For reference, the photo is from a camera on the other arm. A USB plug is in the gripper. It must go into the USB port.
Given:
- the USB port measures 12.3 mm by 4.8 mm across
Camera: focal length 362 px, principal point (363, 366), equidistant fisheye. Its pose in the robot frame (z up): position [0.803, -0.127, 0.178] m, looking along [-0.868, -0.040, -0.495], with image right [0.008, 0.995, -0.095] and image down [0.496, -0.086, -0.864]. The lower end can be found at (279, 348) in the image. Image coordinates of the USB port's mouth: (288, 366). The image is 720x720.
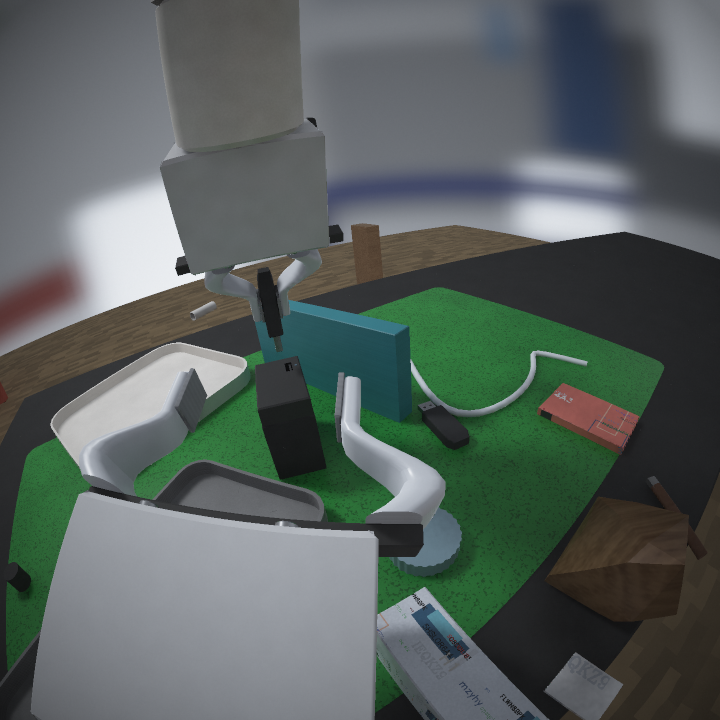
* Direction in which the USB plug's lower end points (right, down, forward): [0.10, 0.87, 0.49]
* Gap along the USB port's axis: 16.7 mm
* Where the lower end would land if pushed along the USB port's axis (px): (284, 369)

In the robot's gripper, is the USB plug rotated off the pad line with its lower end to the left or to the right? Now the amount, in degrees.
0.0 deg

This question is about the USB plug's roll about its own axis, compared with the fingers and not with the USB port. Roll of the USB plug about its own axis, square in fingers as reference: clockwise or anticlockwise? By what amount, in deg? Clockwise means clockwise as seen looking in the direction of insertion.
0.0 deg

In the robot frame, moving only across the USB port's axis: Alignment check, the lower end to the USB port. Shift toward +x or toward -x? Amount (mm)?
3.6 mm -x

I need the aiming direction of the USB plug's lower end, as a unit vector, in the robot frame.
[0.00, 0.00, -1.00]

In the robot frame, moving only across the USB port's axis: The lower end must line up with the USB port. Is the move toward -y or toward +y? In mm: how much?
2.6 mm +y

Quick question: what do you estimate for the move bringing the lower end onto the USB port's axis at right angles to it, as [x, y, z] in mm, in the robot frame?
[-3.6, 2.6, 0.0]
